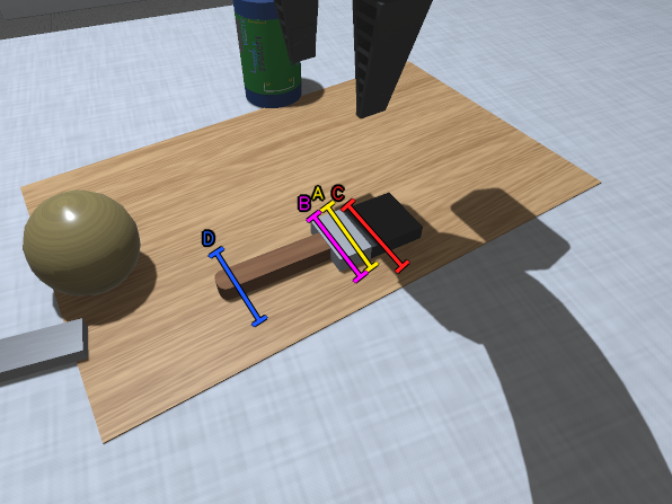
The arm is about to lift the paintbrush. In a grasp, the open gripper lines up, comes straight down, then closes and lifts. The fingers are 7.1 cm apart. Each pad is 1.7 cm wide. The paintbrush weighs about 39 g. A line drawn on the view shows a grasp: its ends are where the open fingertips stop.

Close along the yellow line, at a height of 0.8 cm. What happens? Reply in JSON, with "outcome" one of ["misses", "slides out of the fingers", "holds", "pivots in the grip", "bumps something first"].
{"outcome": "holds"}
